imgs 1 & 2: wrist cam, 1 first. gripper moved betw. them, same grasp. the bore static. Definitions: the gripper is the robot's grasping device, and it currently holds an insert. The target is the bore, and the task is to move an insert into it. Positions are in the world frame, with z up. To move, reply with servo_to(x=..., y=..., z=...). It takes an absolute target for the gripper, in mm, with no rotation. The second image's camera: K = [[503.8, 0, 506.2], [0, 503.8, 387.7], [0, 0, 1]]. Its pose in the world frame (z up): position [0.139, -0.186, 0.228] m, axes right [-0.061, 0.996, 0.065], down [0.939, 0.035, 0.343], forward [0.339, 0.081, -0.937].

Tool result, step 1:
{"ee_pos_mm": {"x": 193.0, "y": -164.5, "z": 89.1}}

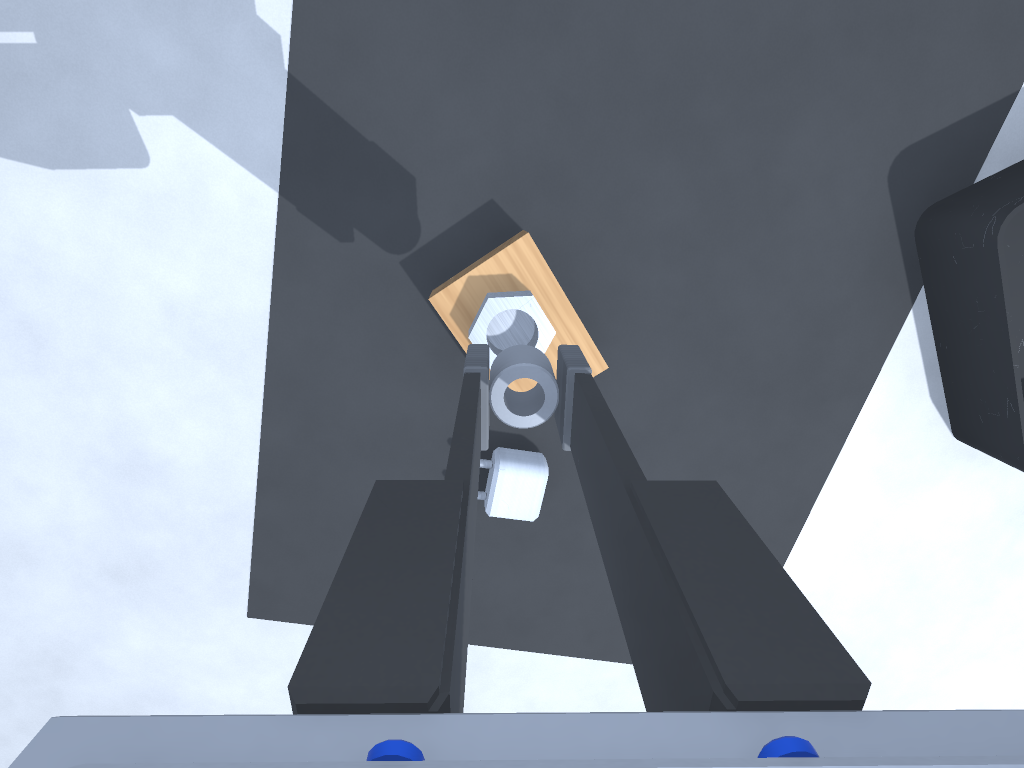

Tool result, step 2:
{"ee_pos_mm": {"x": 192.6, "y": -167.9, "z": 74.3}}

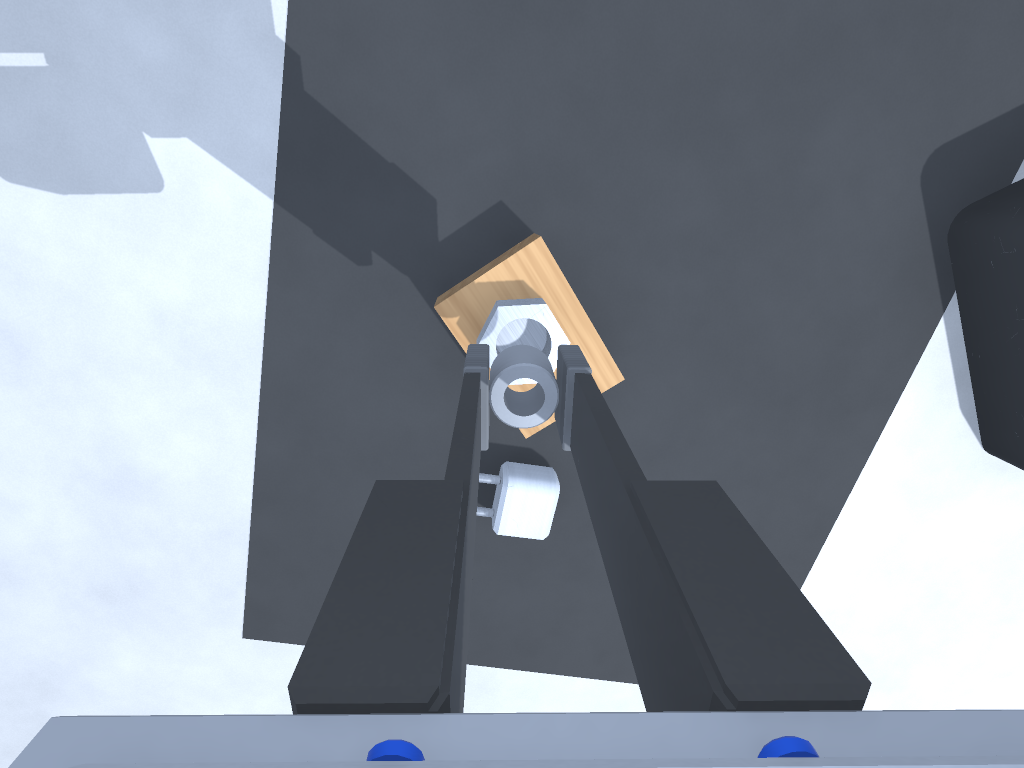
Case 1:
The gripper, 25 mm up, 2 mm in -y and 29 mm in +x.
servo_to(x=221.6, y=-169.9, z=99.3)

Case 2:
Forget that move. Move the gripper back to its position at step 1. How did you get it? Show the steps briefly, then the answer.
Now at {"x": 192.6, "y": -167.9, "z": 74.3}
Move by {"x": 0.4, "y": 3.4, "z": 14.8}
x: 192.6 + 0.4 = 193.0
y: -167.9 + 3.4 = -164.5
z: 74.3 + 14.8 = 89.1
Final answer: servo_to(x=193.0, y=-164.5, z=89.1)
